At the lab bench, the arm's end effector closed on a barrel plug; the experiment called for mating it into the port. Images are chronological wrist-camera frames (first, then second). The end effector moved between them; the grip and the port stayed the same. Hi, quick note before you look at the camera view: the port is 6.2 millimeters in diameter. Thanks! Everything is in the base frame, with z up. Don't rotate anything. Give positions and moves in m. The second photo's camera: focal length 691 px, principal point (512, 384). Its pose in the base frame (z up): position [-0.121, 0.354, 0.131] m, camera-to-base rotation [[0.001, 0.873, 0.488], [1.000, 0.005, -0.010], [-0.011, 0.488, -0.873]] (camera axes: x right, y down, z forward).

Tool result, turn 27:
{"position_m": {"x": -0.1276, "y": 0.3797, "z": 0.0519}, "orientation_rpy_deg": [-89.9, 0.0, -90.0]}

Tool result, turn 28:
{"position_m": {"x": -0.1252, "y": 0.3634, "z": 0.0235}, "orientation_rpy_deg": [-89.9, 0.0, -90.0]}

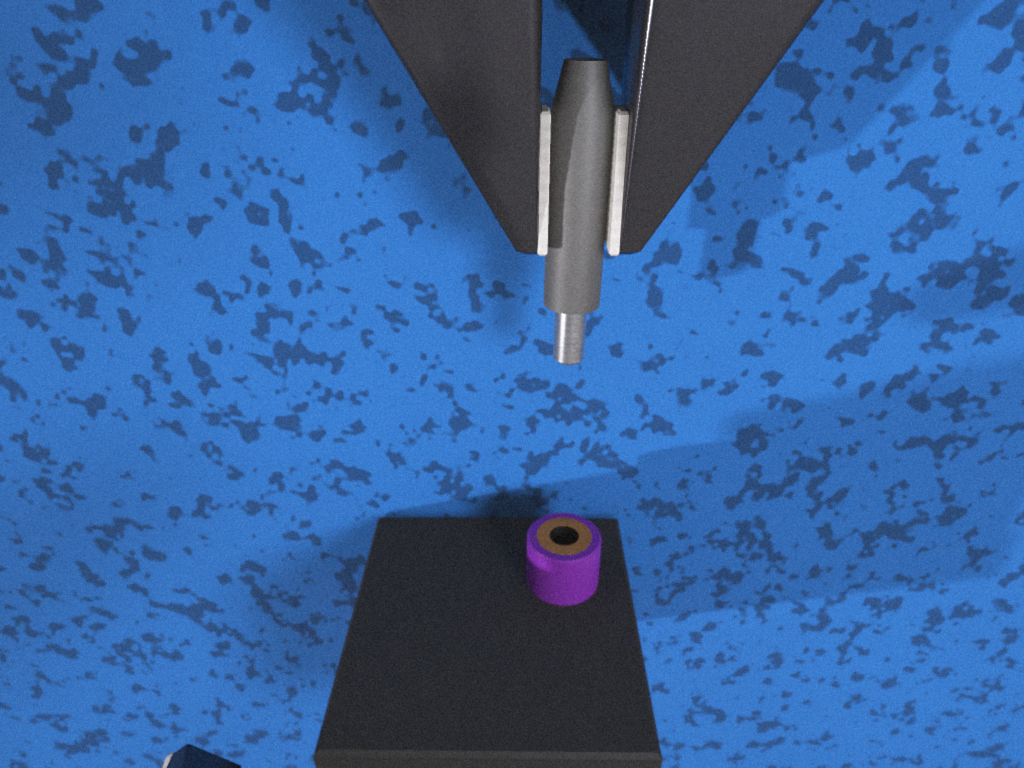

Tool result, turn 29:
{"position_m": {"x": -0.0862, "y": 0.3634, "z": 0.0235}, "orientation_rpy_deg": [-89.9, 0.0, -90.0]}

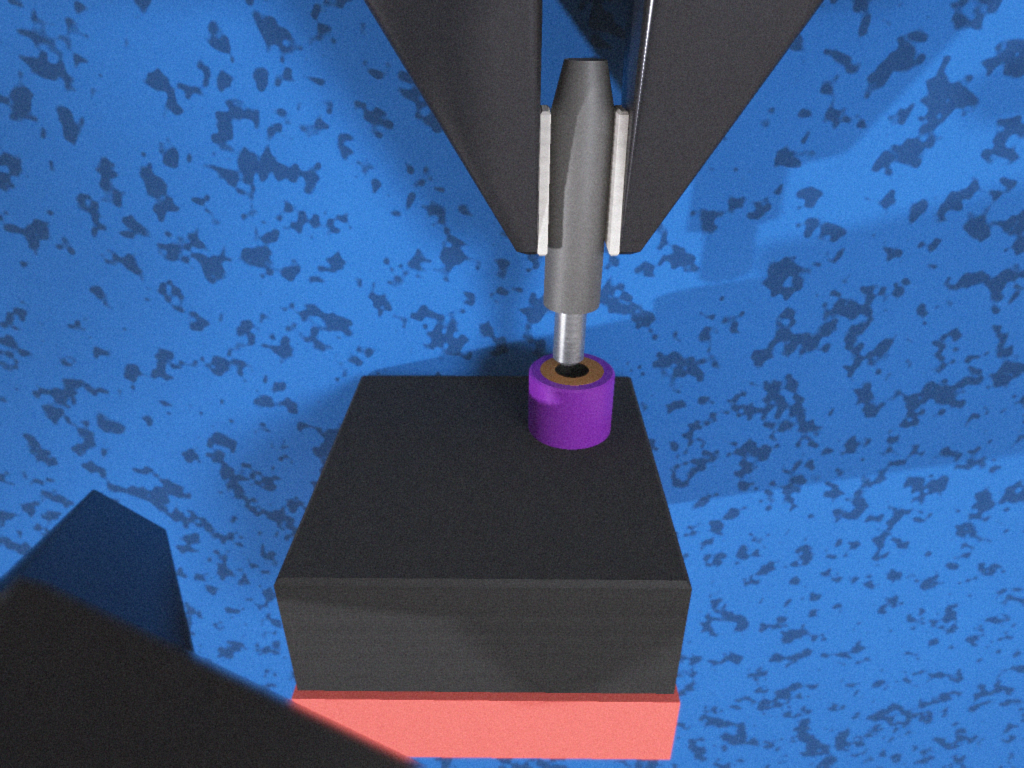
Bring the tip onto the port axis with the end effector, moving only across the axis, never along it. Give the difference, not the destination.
{"x": 0.0000, "y": 0.0008, "z": -0.0001}

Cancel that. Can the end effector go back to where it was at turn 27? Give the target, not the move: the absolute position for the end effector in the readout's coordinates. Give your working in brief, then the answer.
Now at {"x": -0.0862, "y": 0.3634, "z": 0.0235}
Move by {"x": -0.0414, "y": 0.0163, "z": 0.0284}
x: -0.0862 - 0.0414 = -0.1276
y: 0.3634 + 0.0163 = 0.3797
z: 0.0235 + 0.0284 = 0.0519
Answer: {"x": -0.1276, "y": 0.3797, "z": 0.0519}

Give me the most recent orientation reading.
[-89.9, 0.0, -90.0]
